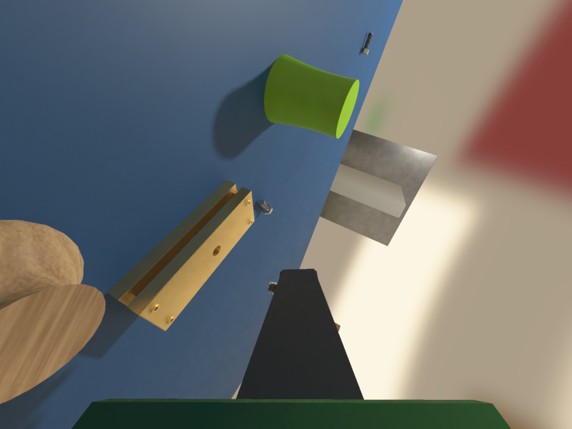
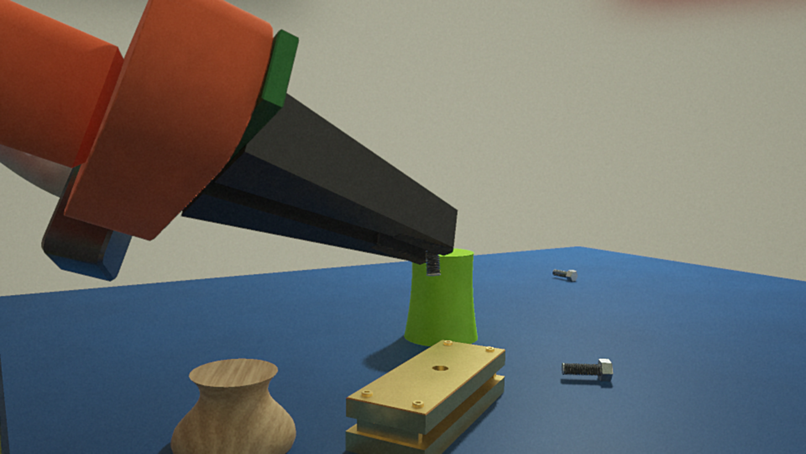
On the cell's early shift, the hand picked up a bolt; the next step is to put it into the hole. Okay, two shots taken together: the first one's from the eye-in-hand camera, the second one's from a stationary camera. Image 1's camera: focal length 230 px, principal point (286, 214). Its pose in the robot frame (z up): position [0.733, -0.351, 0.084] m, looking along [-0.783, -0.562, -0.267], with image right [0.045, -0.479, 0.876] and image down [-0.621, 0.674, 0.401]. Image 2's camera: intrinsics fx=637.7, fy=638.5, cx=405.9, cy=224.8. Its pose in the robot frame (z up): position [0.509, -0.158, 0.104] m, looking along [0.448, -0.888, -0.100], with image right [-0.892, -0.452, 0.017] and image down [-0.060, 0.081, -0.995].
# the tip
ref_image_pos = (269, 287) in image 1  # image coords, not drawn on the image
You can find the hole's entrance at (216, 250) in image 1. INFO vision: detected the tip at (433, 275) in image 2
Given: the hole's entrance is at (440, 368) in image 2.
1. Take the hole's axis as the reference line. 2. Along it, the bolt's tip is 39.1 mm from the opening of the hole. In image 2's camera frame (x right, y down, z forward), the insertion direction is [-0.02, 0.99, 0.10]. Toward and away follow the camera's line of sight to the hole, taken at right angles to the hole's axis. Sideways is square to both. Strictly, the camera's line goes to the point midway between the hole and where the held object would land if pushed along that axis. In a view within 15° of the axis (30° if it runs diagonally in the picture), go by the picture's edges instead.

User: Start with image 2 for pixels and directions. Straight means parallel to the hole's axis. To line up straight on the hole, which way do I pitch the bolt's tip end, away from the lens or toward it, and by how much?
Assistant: Away from the lens, 17°

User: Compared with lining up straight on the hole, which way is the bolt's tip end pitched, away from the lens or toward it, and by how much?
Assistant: Toward the lens, 17°

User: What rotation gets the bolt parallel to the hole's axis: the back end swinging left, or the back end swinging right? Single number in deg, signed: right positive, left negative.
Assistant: 4

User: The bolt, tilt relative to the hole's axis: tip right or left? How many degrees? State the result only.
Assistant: Right, 4°

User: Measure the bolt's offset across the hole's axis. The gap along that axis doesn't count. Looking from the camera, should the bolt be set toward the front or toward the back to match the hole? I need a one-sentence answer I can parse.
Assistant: It should be set toward the back.

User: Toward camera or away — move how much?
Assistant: 2.8 mm away from the camera.
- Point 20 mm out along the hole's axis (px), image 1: (244, 266)
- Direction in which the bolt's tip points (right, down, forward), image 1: [-0.96, -0.11, 0.26]
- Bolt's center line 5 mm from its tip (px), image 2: (432, 262)
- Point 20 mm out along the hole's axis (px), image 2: (441, 320)
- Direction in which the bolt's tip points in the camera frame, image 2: [0.04, 0.98, -0.20]
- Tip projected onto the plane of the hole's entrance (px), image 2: (431, 370)
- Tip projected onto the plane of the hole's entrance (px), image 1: (211, 254)
